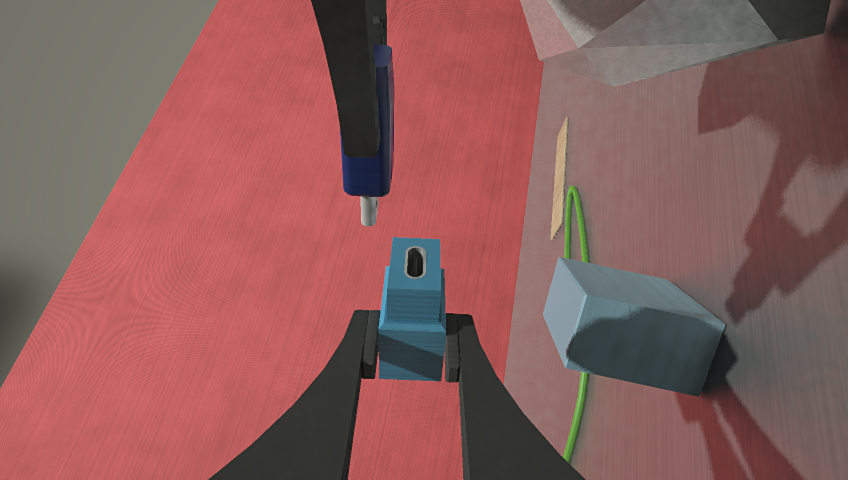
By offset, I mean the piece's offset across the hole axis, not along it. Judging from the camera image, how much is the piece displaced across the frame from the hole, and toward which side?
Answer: 8 mm toward the left

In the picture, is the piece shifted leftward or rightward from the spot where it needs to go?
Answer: It's shifted leftward.
